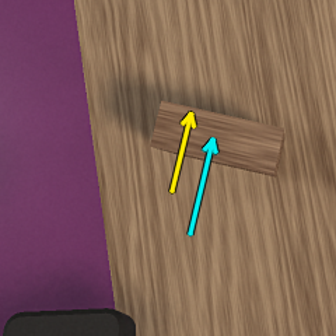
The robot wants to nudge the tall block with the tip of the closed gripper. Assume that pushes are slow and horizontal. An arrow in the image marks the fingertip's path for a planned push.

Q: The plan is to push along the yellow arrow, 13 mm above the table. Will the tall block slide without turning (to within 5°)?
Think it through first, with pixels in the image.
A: The push goes from (172, 191) to (191, 113).
In the image, it goes mostly up.
The center of mass is at (224, 142). Projected to the push's height, it's at (229, 146).
The push's line passes left of the center of mass.
Pushing up, left of the center of mass, turns it clockwise.
Answer: No.
